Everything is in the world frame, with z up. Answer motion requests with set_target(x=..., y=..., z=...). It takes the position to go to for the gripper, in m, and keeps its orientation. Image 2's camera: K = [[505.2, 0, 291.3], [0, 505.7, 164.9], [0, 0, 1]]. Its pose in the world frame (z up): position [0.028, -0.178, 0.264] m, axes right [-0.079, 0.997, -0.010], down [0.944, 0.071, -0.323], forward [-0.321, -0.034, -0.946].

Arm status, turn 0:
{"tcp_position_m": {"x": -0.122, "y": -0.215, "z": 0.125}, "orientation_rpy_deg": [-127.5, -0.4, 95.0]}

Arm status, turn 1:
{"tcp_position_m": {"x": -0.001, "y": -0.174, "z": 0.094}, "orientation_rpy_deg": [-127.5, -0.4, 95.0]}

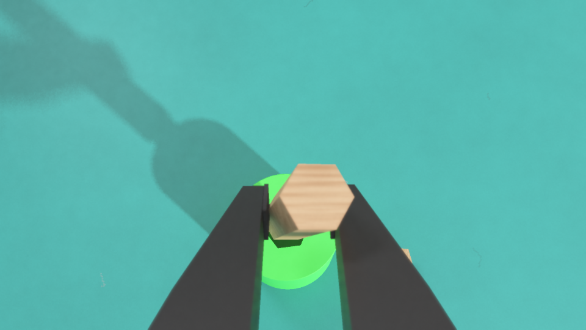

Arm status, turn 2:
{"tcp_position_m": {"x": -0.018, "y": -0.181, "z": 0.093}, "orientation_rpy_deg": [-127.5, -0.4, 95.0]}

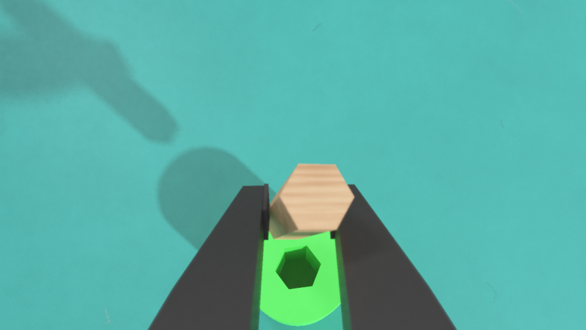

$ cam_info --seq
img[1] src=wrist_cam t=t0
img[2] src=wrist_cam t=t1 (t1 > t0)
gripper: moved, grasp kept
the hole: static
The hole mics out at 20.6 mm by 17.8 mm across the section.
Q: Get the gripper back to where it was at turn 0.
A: set_target(x=-0.122, y=-0.215, z=0.125)
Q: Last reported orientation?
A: [-127.5, -0.4, 95.0]
